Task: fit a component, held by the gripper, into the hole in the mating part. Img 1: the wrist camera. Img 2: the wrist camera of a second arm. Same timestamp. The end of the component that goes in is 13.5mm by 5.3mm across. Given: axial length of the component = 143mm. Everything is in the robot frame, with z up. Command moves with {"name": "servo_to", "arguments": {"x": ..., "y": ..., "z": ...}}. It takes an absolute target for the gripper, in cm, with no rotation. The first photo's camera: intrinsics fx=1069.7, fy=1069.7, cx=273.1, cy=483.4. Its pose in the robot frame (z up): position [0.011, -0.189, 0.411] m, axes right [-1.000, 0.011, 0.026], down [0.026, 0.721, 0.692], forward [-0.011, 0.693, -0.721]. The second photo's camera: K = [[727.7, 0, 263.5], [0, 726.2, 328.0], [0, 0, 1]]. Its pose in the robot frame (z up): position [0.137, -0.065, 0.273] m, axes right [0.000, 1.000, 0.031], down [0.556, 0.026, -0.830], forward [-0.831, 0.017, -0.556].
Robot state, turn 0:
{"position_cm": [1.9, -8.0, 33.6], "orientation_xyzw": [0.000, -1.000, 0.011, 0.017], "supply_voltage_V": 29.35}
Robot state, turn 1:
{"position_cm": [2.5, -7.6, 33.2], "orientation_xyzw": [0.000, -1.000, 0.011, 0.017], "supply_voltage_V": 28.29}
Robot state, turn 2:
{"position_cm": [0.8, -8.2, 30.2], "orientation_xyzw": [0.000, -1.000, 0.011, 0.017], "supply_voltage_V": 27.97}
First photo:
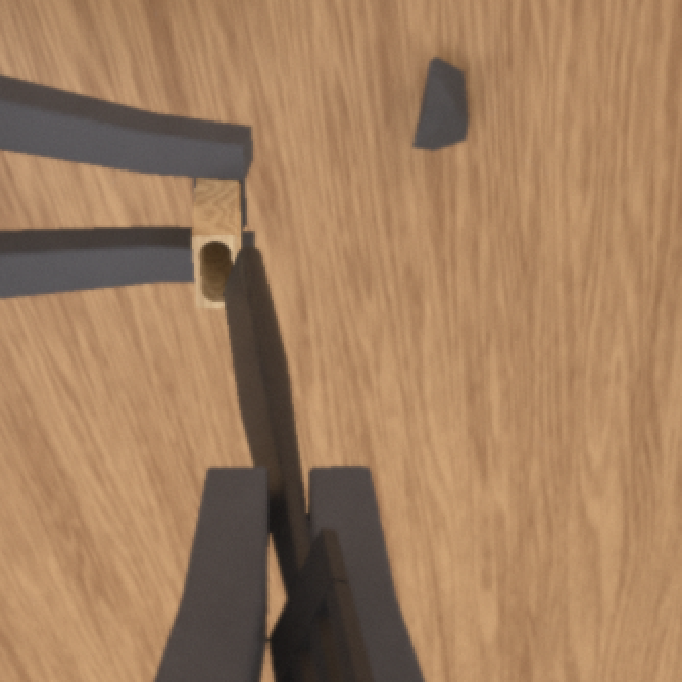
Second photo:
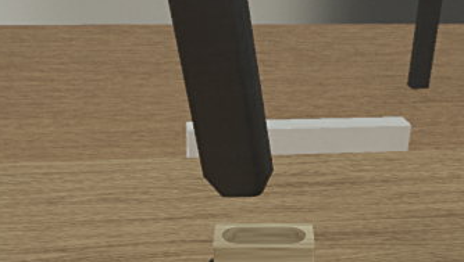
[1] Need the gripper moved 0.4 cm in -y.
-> {"name": "servo_to", "arguments": {"x": 0.8, "y": -8.6, "z": 30.2}}
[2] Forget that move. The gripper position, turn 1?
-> [2.5, -7.6, 33.2]
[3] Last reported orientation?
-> [0.000, -1.000, 0.011, 0.017]
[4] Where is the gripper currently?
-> [0.8, -8.2, 30.2]
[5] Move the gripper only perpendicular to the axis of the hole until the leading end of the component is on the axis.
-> {"name": "servo_to", "arguments": {"x": 1.3, "y": -7.8, "z": 30.2}}
